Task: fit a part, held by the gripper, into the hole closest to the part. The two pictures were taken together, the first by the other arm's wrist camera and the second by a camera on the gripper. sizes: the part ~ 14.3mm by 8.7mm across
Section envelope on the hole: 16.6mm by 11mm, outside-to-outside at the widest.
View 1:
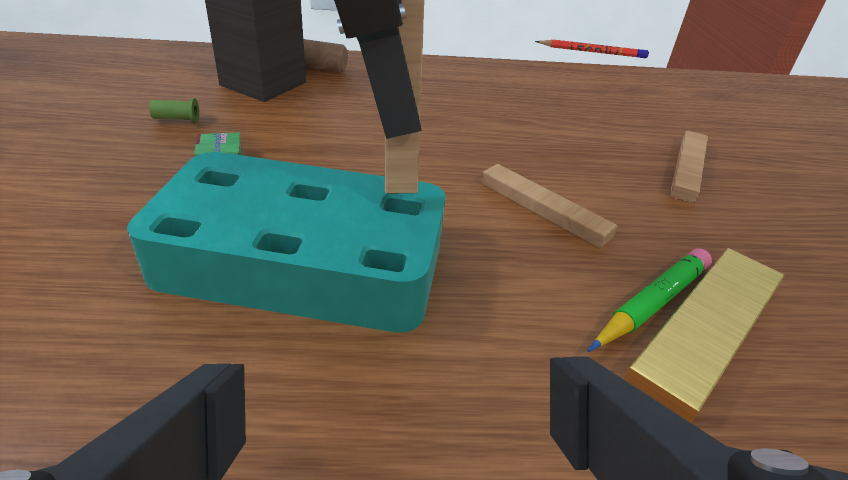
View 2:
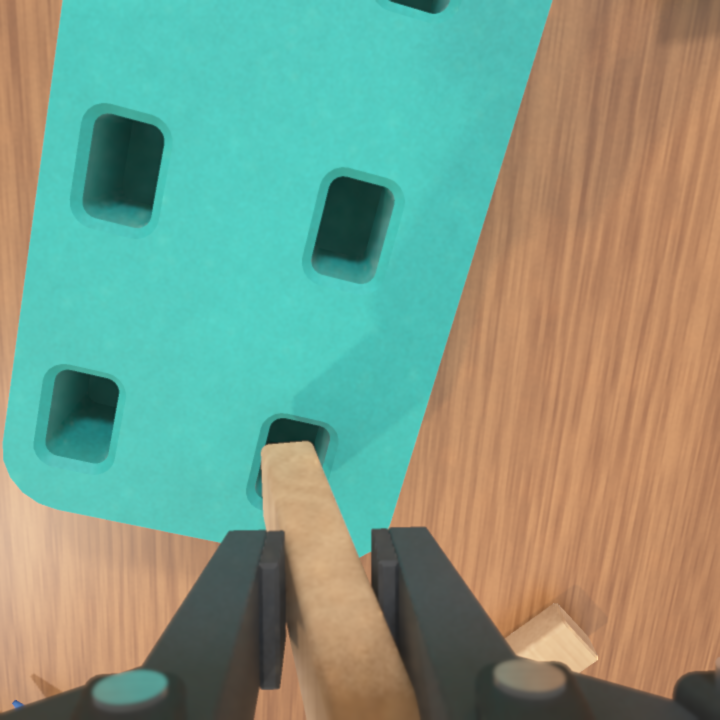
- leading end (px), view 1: (400, 190)
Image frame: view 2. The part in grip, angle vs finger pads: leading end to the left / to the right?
left
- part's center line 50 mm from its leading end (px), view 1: (403, 73)
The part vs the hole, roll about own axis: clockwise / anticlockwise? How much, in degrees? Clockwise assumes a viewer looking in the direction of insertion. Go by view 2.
anticlockwise, 14°
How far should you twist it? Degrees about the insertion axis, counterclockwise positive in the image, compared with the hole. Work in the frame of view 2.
-14
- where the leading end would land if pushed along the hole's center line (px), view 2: (289, 460)
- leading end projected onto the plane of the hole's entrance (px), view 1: (400, 204)
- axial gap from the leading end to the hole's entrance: 7.8 mm
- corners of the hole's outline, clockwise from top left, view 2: (271, 418), (333, 432), (310, 513), (251, 500)
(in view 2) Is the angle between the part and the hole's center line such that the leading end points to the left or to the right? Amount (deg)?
left, 10°
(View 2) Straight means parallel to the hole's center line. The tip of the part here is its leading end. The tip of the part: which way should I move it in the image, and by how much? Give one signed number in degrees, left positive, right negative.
-10°
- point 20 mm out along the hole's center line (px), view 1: (404, 165)
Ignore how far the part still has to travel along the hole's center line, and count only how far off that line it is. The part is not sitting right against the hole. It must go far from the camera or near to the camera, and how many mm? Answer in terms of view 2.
Far from the camera, by 1.2 mm.
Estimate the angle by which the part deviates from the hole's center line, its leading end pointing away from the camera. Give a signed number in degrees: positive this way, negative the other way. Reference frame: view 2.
2
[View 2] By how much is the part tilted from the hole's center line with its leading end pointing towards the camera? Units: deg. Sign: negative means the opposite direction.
-2
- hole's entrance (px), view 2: (291, 466)
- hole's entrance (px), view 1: (402, 204)
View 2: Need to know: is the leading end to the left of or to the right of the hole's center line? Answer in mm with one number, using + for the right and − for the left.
-0.5
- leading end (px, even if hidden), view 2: (287, 480)
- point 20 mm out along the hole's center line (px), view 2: (287, 524)
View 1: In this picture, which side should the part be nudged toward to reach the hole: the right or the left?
It should be nudged toward the right.
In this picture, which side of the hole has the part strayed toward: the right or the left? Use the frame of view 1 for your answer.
It has strayed toward the left.
